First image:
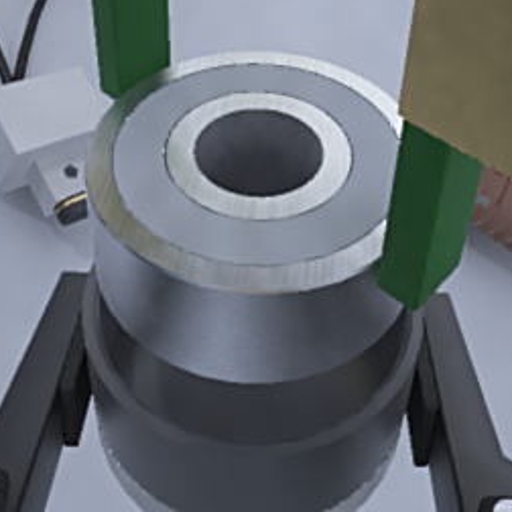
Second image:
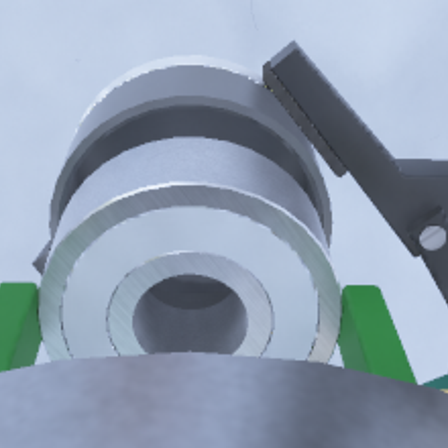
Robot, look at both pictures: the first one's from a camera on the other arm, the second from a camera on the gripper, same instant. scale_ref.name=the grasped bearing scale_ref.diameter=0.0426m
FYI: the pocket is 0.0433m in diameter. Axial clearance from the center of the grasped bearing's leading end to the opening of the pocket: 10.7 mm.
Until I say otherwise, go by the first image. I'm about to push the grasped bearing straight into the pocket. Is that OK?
Yes. It's lined up and straight, so slide it straight in.
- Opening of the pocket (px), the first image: (253, 290)
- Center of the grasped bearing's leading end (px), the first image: (255, 238)
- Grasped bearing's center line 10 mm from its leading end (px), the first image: (257, 184)
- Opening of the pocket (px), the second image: (191, 235)
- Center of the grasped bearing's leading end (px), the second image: (190, 267)
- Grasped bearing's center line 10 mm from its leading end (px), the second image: (190, 301)
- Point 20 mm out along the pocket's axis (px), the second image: (190, 298)
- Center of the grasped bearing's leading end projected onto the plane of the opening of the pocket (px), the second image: (191, 235)
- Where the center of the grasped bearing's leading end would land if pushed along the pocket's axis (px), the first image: (253, 290)
